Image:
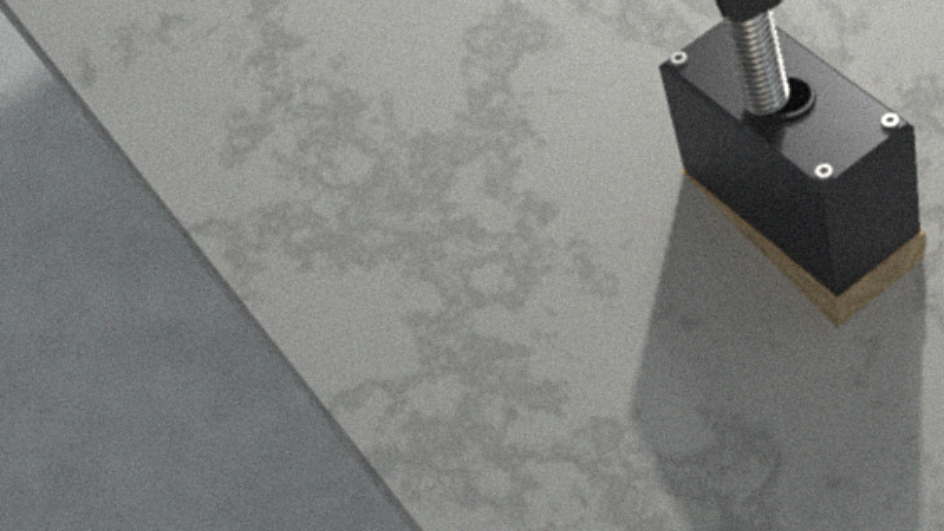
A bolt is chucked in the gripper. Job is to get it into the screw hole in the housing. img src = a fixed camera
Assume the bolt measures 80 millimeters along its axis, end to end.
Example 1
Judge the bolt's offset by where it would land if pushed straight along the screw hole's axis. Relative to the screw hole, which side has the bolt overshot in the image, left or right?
Left

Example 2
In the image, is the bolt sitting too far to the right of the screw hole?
No

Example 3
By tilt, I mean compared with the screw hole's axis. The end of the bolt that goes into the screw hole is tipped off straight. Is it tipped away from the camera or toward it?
toward

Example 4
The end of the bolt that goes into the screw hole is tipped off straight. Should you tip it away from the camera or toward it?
away

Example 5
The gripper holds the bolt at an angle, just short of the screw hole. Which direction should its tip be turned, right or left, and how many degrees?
Left, 2 degrees
